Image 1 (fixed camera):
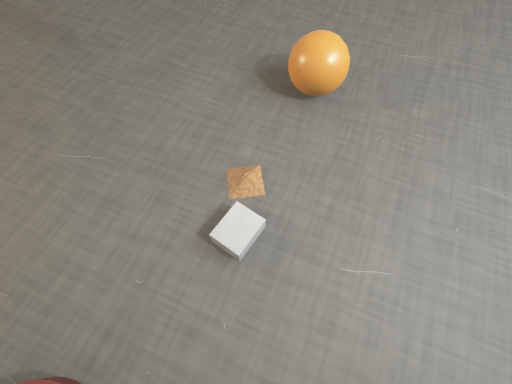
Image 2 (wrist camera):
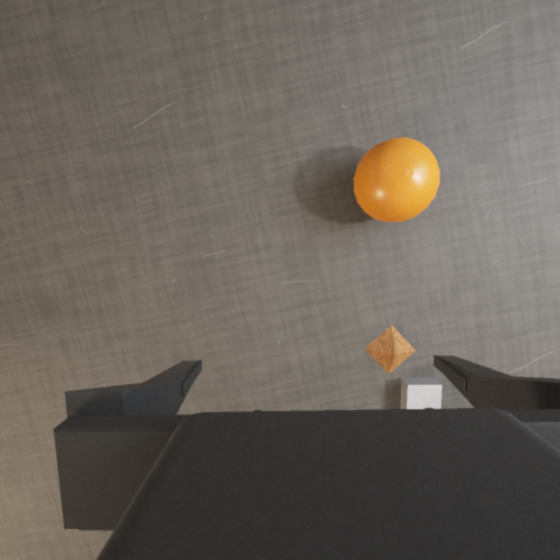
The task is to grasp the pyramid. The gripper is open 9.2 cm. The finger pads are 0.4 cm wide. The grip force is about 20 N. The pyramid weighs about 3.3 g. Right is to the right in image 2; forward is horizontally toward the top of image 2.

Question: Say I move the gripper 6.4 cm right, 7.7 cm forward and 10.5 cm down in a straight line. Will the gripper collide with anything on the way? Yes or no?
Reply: No
